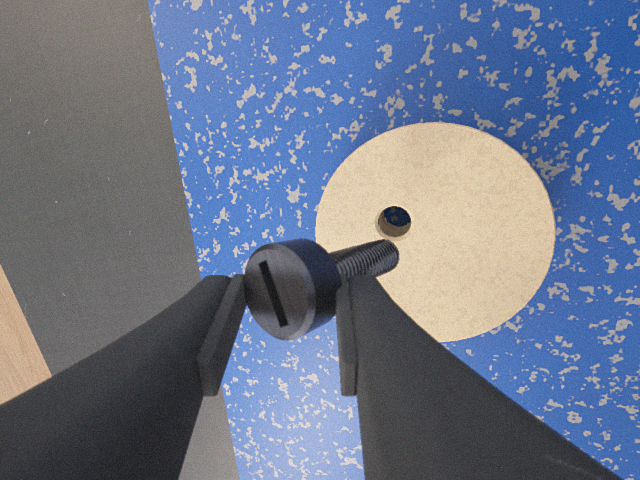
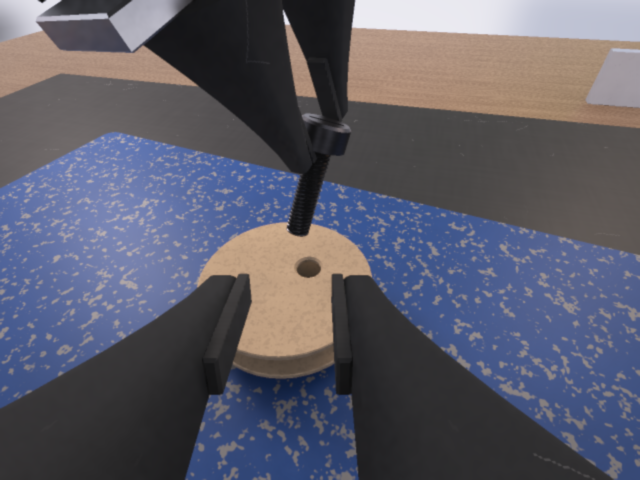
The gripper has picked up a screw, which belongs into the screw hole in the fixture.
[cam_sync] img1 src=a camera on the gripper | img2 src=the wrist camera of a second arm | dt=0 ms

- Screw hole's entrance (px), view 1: [394, 222]
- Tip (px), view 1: [384, 255]
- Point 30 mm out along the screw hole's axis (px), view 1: [381, 251]
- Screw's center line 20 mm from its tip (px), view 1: [347, 268]
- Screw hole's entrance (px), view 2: [308, 267]
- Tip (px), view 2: [297, 231]
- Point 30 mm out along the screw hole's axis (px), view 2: [305, 215]
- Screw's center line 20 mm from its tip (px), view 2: [309, 187]
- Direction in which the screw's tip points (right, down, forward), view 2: [-0.26, 0.85, 0.46]
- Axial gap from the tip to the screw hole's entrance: 19 mm
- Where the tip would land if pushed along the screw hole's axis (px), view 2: [299, 262]
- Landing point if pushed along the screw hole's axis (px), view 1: [392, 236]
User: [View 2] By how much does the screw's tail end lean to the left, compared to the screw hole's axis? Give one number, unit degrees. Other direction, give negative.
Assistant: -17
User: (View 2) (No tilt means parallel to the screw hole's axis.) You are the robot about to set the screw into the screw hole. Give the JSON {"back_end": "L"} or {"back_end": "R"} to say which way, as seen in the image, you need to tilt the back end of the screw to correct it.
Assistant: {"back_end": "L"}
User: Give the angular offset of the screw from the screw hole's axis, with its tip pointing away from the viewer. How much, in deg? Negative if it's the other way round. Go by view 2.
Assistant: -13
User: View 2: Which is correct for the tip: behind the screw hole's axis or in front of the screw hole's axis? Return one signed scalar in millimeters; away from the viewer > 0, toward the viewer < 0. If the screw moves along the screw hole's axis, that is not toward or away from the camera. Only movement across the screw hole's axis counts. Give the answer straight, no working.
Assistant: +3
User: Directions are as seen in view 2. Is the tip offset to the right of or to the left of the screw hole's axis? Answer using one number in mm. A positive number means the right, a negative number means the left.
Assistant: -4
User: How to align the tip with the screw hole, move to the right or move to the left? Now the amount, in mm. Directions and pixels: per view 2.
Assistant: 4 mm right
